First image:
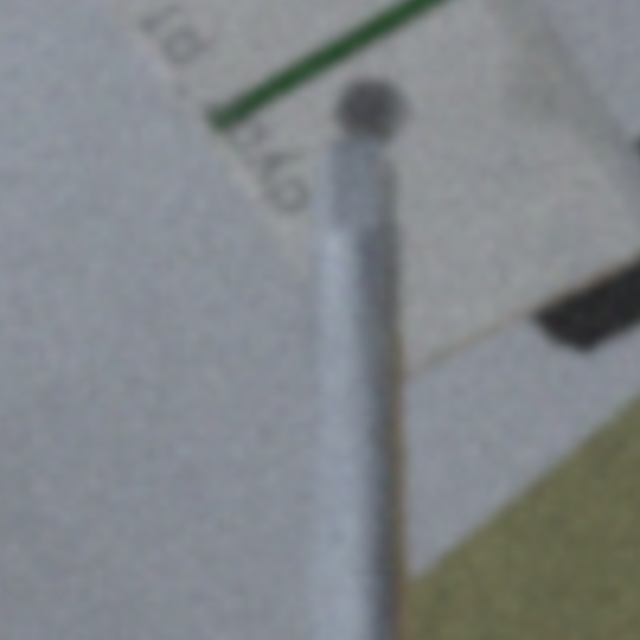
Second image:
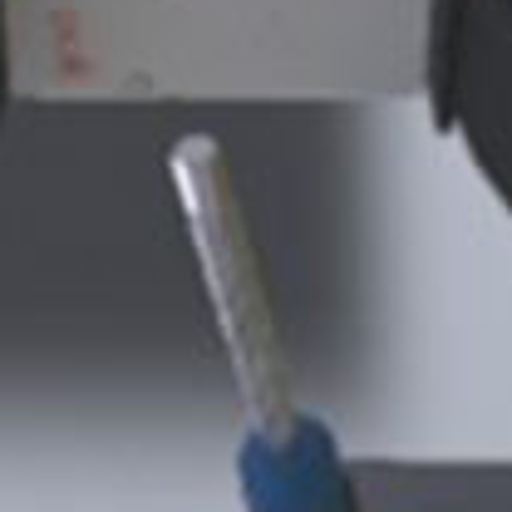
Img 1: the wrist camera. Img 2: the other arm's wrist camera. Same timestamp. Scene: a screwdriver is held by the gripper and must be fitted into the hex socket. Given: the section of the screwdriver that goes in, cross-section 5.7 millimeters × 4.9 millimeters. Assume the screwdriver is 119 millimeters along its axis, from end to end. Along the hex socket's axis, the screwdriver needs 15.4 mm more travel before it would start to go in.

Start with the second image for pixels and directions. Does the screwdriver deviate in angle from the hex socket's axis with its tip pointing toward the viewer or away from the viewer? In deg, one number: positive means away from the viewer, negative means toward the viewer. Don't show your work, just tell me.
-9
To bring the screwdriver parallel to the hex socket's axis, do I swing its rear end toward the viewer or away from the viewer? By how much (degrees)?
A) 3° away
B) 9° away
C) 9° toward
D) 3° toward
C
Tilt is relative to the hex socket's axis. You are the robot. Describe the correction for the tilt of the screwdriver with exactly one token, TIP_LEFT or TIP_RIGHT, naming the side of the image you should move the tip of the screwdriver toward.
TIP_RIGHT
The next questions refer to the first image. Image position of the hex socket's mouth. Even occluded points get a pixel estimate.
(371, 112)
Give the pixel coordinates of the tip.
(354, 163)
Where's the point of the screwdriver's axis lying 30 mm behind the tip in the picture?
(356, 482)
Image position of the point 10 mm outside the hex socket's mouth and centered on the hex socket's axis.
(377, 168)
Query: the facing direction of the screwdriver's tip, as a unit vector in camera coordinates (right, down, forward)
[0.17, -0.62, 0.76]
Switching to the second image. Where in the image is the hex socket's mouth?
(222, 41)
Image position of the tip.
(194, 149)
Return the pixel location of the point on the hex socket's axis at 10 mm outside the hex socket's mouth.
(223, 112)
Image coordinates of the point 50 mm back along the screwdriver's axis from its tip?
(269, 396)
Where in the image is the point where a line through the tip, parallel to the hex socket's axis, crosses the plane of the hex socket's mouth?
(192, 41)
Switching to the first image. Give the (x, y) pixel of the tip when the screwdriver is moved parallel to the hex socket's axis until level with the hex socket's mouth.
(346, 76)
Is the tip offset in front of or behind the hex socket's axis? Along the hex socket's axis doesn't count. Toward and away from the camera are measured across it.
In front
